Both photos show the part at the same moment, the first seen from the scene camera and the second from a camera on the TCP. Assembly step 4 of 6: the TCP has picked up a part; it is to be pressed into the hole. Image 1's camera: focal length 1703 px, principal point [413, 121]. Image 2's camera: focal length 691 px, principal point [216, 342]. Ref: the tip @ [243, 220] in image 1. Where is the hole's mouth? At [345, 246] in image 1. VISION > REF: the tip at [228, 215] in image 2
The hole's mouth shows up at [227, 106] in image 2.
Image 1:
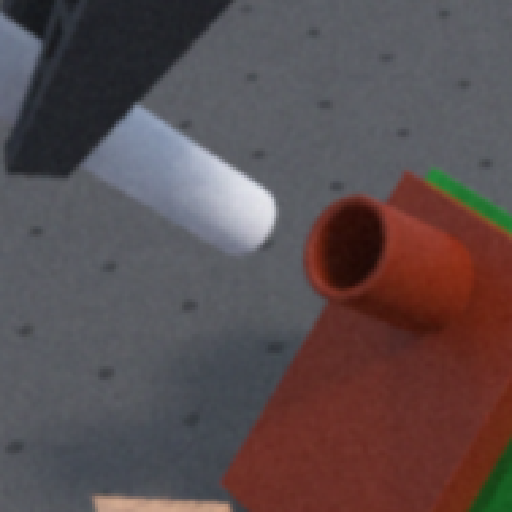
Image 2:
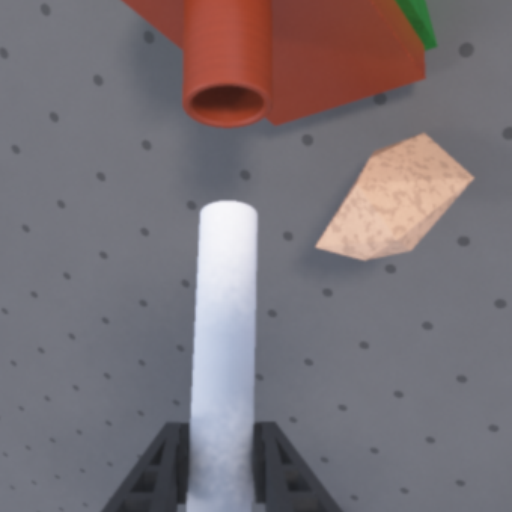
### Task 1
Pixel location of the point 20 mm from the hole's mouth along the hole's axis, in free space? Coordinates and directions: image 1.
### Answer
[274, 215]
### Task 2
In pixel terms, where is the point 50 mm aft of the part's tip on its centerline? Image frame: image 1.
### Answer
[52, 99]
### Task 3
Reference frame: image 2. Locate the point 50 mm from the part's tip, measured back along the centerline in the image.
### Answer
[221, 439]
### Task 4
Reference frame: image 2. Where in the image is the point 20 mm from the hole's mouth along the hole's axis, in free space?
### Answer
[227, 191]
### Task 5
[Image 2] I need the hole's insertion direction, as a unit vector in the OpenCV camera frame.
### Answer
[0.00, -0.98, 0.18]
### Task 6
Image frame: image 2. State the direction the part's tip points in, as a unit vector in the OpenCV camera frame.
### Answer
[0.04, -0.96, 0.29]
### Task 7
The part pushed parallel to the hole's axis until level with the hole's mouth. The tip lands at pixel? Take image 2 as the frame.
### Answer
[229, 115]
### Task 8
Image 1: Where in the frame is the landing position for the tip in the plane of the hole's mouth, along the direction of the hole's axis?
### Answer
[330, 257]
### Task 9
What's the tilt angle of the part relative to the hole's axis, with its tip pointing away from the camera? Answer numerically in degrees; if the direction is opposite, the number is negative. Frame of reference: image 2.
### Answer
+7
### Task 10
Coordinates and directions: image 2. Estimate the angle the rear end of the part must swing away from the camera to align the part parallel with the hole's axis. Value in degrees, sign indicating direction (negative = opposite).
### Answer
+7
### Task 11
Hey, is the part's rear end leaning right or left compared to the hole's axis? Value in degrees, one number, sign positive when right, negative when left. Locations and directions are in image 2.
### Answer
-2
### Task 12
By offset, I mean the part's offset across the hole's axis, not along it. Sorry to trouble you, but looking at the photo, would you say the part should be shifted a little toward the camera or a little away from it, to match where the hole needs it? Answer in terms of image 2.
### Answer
toward
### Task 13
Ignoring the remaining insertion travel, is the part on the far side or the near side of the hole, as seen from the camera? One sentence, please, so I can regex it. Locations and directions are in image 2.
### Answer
It is on the far side.
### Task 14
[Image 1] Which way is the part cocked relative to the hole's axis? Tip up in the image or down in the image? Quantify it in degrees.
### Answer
down, 6 deg
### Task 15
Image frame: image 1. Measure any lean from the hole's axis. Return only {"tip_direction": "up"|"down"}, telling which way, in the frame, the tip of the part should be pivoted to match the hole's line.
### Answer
{"tip_direction": "up"}
